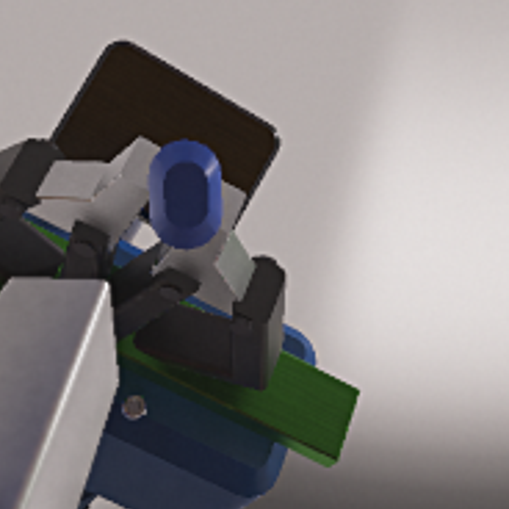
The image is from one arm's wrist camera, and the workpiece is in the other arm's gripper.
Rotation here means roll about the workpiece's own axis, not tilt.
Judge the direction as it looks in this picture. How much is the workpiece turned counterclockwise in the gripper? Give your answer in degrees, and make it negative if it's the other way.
+30.6
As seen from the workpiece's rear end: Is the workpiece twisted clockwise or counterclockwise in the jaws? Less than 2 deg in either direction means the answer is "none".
clockwise
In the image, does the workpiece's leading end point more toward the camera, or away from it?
toward
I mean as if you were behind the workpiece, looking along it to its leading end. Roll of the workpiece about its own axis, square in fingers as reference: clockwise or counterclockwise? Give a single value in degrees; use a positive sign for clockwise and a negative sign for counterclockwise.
+30.6
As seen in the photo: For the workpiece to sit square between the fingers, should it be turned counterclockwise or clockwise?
clockwise
